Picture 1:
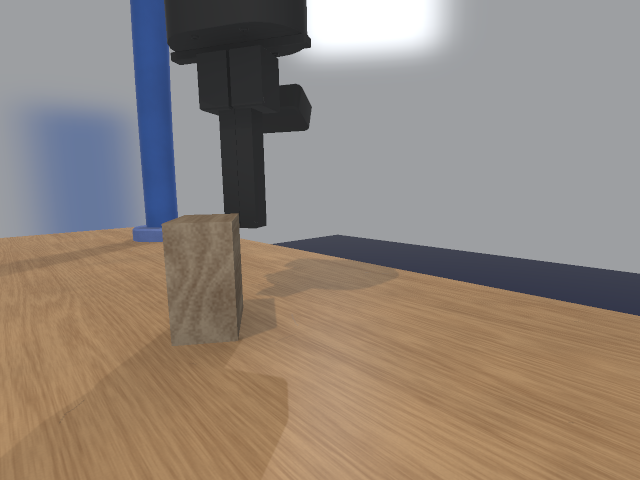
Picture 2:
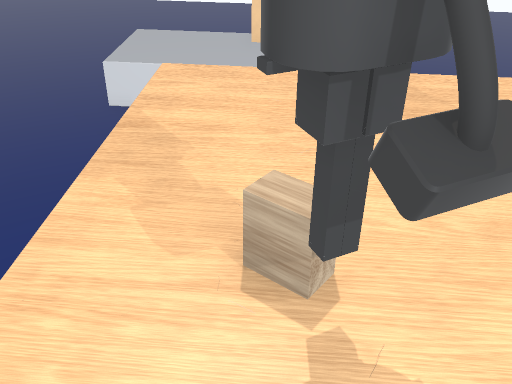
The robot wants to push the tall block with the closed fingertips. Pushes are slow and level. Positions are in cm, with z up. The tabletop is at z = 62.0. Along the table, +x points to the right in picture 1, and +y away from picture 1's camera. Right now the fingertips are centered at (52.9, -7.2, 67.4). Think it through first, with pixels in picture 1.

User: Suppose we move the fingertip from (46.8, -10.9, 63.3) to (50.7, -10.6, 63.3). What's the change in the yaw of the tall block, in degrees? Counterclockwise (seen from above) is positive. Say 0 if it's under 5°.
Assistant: Center of mass: (209, 272)
Path: (140, 299) to (204, 297)
Looking along the push, its line passes 1.3 cm left of the center of mass.
Pushing on the left turns it clockwise.
Answer: -33
